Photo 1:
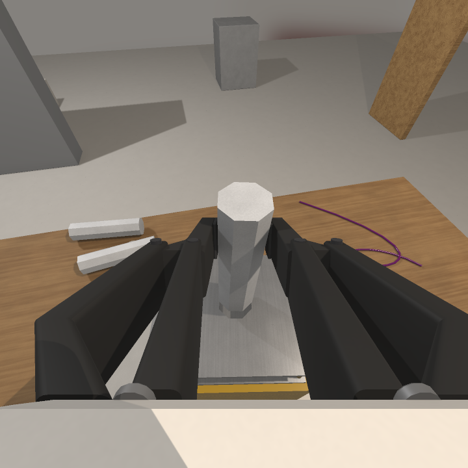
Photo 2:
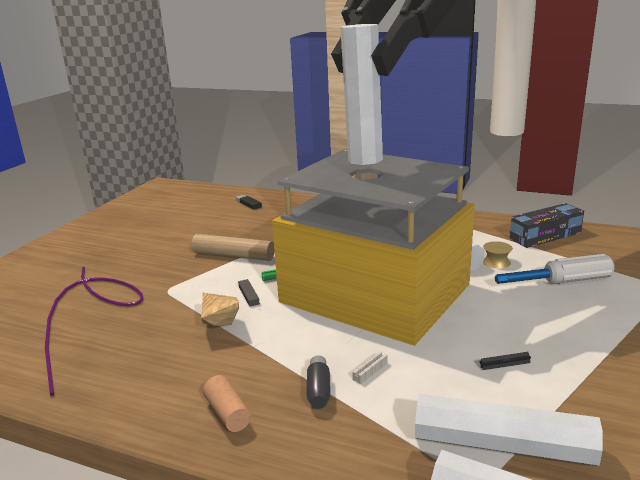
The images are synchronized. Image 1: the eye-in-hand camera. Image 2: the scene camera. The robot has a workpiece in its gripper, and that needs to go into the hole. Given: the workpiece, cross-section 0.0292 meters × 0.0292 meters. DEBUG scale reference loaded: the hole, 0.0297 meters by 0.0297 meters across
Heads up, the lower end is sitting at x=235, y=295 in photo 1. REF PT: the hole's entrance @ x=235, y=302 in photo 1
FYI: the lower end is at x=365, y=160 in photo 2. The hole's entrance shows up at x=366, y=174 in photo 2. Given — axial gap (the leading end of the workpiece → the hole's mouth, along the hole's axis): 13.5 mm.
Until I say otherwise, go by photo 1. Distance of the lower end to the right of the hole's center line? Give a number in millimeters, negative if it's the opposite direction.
0.2
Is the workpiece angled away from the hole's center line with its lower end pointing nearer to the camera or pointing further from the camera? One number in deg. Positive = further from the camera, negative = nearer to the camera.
0
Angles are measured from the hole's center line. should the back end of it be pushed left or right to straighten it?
left
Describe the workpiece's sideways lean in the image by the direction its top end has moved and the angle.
Right, 2°
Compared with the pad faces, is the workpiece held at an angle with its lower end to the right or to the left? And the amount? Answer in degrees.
Left, 2°
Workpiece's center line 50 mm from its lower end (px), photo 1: x=238, y=265
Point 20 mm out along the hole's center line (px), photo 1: x=235, y=293
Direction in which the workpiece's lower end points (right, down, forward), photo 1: [-0.04, 0.63, 0.78]
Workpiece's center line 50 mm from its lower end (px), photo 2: x=362, y=104
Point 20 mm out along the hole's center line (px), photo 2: x=366, y=152
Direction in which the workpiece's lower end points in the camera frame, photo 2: [0.07, 0.92, 0.38]
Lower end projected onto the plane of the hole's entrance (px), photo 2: x=365, y=174
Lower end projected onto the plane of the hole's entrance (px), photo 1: x=235, y=301
